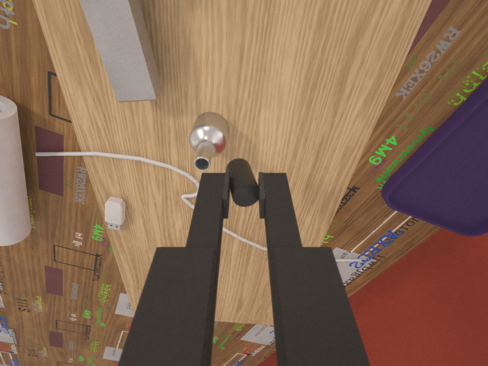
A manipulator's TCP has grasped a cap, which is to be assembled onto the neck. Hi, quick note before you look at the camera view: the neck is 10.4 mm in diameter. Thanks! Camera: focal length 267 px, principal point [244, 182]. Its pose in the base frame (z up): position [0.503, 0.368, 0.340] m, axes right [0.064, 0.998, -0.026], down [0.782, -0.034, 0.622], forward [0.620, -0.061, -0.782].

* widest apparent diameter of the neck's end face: 17 px
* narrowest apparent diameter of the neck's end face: 13 px
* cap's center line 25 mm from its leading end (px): [245, 193]
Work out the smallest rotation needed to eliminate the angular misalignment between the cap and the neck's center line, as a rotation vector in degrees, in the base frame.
[12, 3, 0]
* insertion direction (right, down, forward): [0.03, -0.62, 0.78]
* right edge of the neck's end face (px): [210, 165]
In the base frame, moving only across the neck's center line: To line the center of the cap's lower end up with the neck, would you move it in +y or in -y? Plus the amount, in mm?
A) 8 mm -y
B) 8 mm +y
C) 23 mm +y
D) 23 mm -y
D
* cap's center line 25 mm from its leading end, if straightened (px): [236, 196]
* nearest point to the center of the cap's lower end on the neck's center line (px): [201, 167]
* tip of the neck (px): [202, 164]
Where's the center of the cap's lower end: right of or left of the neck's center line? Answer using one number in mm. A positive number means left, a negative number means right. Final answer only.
-22
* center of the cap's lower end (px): [238, 169]
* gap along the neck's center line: 4 mm
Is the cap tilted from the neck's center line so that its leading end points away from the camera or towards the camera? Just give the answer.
away
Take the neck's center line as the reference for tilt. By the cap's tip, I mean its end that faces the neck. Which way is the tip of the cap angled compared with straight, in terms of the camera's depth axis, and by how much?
Away from the camera, 6°
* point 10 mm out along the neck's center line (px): [199, 173]
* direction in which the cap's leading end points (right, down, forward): [-0.18, -0.56, 0.81]
